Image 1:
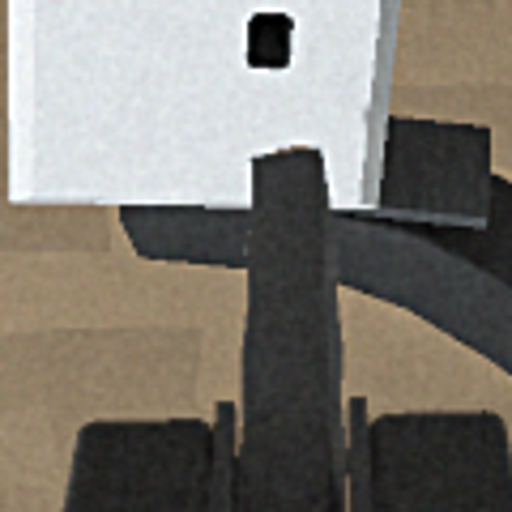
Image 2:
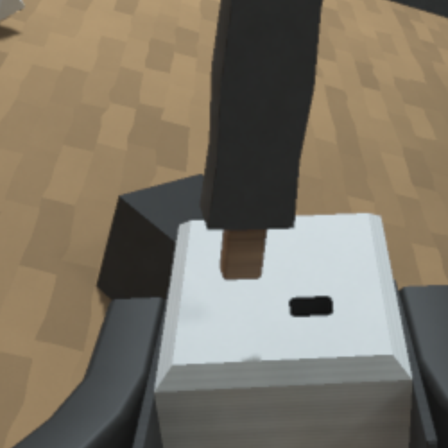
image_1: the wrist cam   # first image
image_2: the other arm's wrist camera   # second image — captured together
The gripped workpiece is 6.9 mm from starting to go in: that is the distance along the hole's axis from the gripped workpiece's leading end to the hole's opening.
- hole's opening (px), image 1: [269, 41]
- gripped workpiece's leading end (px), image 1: [295, 169]
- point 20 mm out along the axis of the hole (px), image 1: [287, 178]
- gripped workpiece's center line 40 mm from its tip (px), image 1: [295, 430]
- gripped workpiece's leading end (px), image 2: [240, 272]
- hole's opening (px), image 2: [311, 306]
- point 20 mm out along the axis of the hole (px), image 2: [306, 155]
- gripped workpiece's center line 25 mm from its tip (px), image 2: [265, 52]
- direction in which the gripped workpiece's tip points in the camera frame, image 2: [-0.14, 0.88, 0.46]
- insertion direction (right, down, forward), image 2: [0.02, 0.84, 0.54]
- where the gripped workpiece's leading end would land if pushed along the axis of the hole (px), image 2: [244, 321]
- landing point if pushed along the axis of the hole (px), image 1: [289, 124]
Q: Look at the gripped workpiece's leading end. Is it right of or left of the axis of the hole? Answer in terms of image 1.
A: right
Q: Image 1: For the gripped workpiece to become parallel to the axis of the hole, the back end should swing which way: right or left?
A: right
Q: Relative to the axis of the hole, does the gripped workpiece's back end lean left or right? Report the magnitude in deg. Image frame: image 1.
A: left, 3°
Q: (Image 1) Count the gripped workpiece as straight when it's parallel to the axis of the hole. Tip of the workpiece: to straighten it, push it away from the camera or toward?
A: Toward
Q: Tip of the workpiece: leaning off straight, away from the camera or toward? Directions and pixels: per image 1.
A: Away
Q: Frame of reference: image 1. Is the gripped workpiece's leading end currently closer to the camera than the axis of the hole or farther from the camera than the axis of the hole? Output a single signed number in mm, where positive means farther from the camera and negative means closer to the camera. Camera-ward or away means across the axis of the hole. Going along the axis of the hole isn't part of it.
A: 7.8
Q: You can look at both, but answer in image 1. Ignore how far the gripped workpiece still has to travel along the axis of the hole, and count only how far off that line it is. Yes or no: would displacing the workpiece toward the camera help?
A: Yes
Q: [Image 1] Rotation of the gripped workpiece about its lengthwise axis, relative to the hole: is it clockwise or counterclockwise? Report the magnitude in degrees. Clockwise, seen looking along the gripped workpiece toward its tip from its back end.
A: counterclockwise, 12°
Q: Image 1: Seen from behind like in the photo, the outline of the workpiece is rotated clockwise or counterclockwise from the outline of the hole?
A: counterclockwise
